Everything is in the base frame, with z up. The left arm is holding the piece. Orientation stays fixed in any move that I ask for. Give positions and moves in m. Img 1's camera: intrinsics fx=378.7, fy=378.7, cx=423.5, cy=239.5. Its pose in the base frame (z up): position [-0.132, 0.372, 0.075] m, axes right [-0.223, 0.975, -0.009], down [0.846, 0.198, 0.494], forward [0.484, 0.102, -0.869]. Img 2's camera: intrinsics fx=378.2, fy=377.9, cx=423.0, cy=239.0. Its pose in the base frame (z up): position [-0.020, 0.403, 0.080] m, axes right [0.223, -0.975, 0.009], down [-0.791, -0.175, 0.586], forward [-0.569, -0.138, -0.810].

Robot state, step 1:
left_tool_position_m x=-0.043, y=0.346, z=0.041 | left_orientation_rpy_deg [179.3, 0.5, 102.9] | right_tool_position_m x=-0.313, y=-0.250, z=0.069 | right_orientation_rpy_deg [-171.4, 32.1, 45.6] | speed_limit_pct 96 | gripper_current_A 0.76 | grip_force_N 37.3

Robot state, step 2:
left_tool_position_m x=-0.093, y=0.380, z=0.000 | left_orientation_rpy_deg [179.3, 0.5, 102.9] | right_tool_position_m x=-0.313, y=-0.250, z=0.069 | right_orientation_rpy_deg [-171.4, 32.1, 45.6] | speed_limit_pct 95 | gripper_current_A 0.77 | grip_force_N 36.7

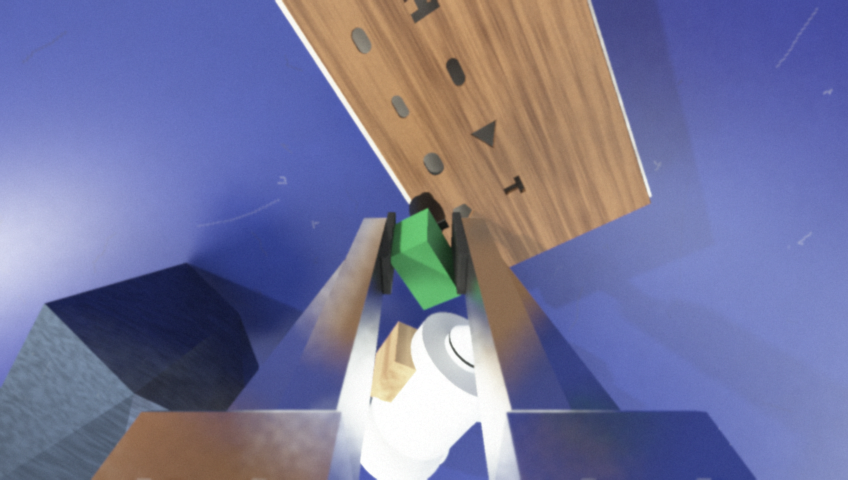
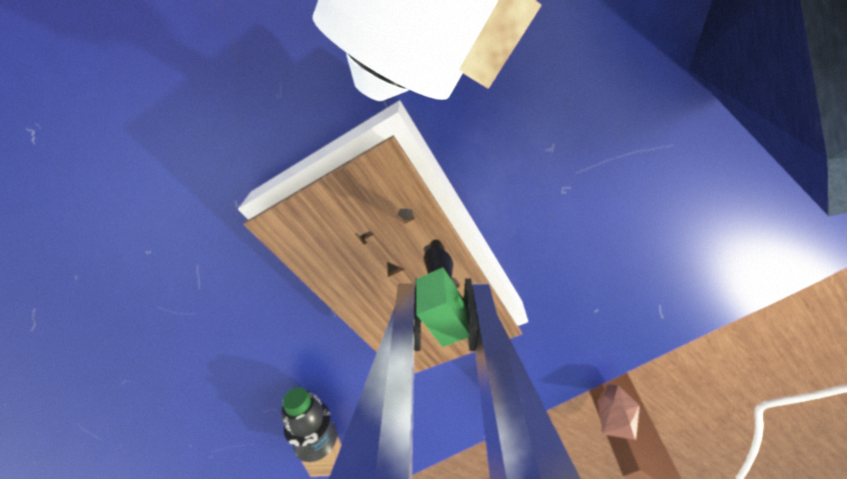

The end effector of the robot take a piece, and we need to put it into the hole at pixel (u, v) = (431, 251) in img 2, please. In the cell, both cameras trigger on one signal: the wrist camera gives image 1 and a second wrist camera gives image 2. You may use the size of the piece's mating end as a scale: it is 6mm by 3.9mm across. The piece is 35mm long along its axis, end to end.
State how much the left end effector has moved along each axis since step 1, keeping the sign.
x=-0.050, y=0.034, z=-0.041
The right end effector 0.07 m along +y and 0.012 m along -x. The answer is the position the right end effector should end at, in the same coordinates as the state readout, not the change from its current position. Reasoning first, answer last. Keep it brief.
Now at x=-0.313, y=-0.250, z=0.069
Move by x=-0.012, y=0.070, z=0.000
x: -0.313 - 0.012 = -0.325
y: -0.250 + 0.070 = -0.180
z: 0.069 + 0.000 = 0.069
=> x=-0.325, y=-0.180, z=0.069
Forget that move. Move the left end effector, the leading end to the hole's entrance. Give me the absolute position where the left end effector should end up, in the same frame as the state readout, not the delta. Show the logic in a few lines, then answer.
Now at x=-0.093, y=0.380, z=0.000
Move by x=-0.008, y=0.000, z=-0.007
x: -0.093 - 0.008 = -0.101
y: 0.380 + 0.000 = 0.380
z: 0.000 - 0.007 = -0.007
=> x=-0.101, y=0.380, z=-0.007
